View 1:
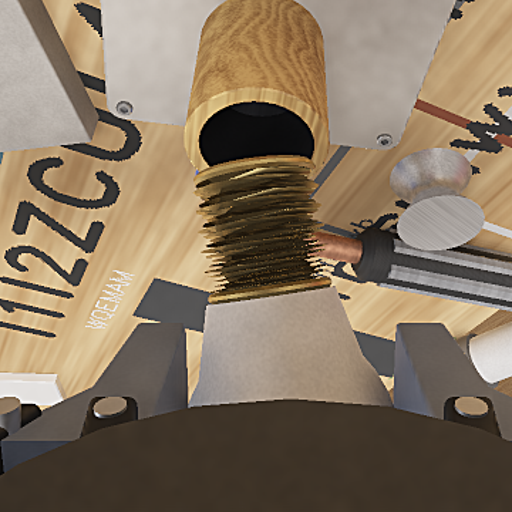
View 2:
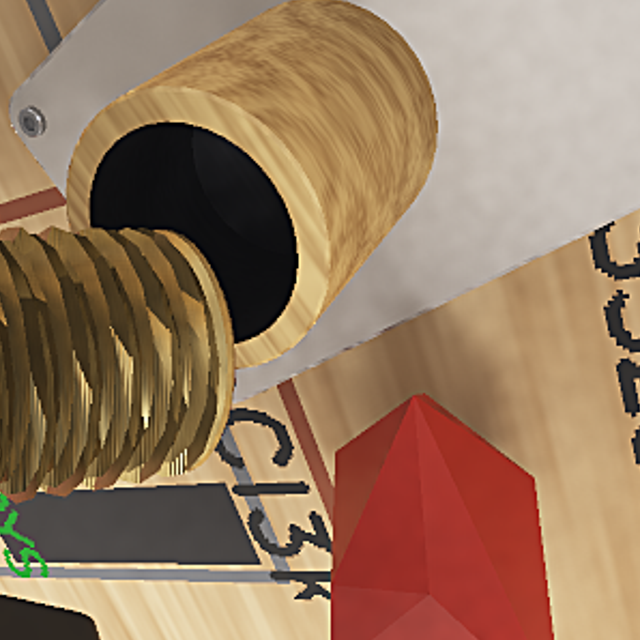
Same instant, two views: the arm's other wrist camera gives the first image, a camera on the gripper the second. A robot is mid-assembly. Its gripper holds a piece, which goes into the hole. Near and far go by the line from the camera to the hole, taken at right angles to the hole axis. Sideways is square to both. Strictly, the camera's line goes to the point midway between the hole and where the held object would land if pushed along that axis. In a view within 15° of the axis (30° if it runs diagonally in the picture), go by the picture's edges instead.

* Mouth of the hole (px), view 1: (256, 146)
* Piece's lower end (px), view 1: (253, 169)
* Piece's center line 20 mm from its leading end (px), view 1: (267, 265)
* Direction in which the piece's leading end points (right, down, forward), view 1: [-0.15, -0.98, 0.16]
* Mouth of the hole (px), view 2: (189, 241)
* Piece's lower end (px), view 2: (171, 353)
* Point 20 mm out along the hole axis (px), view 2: (94, 324)
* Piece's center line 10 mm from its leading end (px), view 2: (84, 360)
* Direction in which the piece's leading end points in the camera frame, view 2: [0.84, -0.13, 0.52]
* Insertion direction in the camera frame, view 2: [0.46, -0.57, 0.68]
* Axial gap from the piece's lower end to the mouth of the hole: 14.7 mm
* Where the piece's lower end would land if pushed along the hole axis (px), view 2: (233, 290)
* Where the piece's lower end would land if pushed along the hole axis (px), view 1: (256, 121)

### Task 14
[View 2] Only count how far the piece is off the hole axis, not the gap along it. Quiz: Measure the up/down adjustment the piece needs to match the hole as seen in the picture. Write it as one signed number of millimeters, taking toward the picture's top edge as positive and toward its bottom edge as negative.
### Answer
+7.4 mm

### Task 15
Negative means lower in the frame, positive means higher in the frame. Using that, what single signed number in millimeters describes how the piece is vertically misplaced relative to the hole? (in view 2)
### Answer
-7.4 mm

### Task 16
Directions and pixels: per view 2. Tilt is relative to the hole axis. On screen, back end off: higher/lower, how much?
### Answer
Higher, 33°

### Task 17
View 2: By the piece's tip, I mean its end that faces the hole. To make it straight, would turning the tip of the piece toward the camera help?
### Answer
No

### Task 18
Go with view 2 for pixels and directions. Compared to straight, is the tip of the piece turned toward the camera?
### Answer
Yes

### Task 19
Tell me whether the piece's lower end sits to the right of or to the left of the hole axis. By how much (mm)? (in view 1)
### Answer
Left, 0.4 mm

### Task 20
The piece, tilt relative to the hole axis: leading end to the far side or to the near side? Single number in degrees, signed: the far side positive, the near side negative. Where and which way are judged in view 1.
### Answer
-33

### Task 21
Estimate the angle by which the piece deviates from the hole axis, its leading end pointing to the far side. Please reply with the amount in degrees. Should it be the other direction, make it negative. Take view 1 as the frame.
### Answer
-33
